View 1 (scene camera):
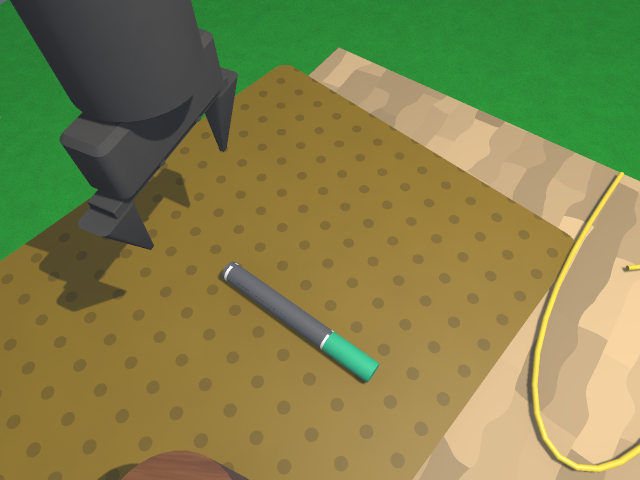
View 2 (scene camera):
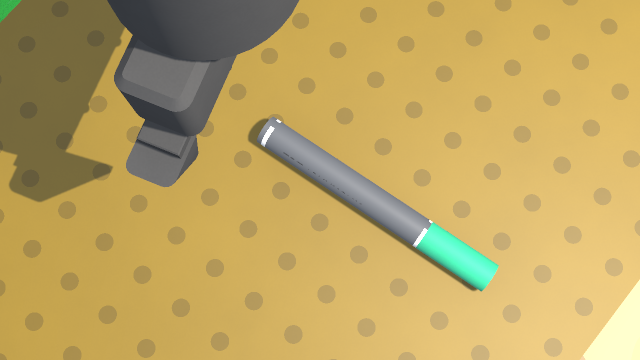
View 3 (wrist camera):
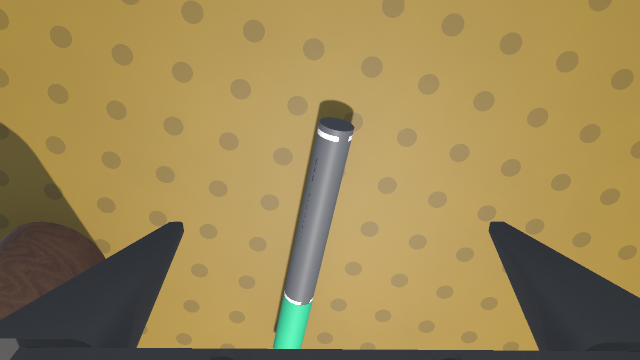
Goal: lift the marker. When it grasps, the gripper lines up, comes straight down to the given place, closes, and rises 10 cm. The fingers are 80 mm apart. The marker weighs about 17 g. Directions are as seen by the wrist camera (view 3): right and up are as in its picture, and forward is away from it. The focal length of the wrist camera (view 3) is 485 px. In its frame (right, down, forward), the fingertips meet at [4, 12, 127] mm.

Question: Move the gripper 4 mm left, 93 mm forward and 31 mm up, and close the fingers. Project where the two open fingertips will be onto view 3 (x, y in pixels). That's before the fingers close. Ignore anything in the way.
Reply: [232, 138] and [408, 137]

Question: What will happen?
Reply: It's held firmly, and lifts cleanly.

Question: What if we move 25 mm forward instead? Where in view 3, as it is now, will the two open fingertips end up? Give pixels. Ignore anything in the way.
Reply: [205, 219] and [461, 219]

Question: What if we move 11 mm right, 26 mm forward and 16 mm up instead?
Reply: [242, 169] and [496, 168]

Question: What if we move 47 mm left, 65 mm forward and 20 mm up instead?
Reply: [111, 161] and [312, 160]

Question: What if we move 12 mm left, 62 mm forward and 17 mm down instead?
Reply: [197, 254] and [402, 254]
